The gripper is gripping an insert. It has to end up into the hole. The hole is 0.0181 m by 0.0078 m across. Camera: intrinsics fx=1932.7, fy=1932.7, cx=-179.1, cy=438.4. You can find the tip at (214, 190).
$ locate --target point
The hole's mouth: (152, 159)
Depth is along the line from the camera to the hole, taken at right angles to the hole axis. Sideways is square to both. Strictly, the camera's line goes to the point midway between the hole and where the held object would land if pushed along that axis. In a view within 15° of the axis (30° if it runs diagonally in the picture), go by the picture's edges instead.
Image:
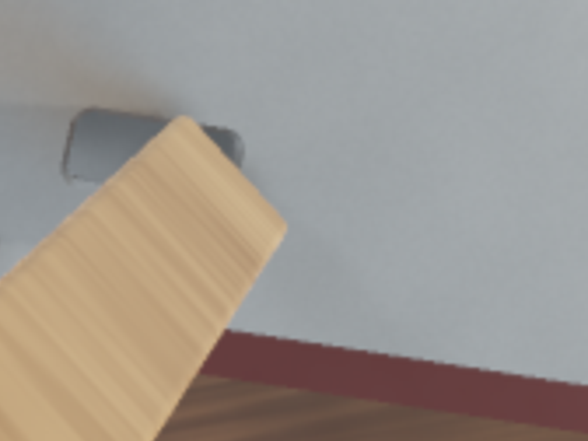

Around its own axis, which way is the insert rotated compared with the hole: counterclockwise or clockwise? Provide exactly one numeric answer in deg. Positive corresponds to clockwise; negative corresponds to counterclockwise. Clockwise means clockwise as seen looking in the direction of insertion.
+33.5
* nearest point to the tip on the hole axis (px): (159, 170)
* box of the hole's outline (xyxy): [64, 111, 241, 205]
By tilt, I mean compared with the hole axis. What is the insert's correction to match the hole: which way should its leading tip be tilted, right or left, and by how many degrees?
Left, 15.7 degrees
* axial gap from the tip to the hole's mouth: 4.2 mm
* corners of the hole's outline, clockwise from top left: (80, 111), (241, 137), (223, 205), (64, 180)
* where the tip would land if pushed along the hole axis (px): (206, 179)
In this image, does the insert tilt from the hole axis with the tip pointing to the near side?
no
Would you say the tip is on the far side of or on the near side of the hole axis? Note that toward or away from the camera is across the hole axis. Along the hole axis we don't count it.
far side
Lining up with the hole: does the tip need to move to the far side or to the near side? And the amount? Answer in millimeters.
5.4 mm to the near side
